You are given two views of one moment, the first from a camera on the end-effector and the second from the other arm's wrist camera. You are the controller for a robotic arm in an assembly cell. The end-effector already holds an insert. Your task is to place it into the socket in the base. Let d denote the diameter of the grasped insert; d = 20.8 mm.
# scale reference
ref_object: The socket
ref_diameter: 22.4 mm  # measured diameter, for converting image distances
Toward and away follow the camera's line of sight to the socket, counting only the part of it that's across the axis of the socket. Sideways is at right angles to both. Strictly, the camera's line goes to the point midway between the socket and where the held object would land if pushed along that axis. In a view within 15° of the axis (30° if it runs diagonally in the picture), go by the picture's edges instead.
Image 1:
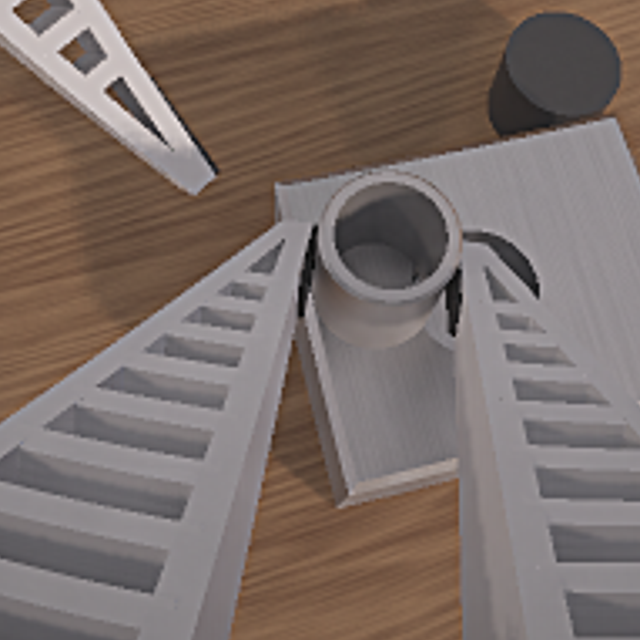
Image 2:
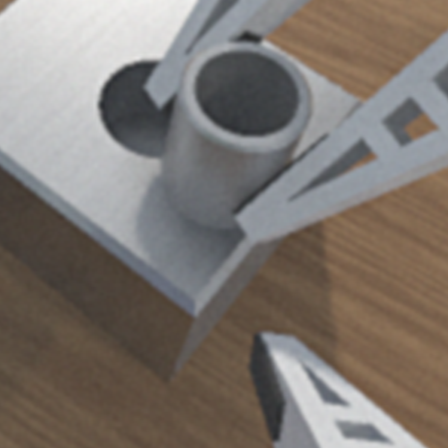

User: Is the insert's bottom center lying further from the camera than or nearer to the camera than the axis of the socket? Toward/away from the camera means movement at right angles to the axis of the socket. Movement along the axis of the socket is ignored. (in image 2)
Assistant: nearer

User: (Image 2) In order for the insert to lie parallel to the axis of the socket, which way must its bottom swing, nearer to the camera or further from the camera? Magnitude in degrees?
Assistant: 0 degrees

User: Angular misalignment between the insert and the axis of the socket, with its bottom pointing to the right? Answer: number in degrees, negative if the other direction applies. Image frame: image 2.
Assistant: 0
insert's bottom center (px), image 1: (374, 289)
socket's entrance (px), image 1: (476, 291)
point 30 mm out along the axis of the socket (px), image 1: (517, 229)
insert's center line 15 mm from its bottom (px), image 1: (383, 260)
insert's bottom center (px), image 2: (218, 175)
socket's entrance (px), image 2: (157, 107)
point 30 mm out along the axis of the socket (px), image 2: (178, 5)
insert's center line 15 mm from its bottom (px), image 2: (233, 131)
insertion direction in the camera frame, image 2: [-0.02, 0.57, 0.82]
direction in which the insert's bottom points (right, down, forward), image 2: [-0.02, 0.57, 0.82]
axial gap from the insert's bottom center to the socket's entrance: 0 mm
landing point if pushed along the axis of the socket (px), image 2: (217, 175)
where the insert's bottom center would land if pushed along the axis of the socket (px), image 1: (373, 289)
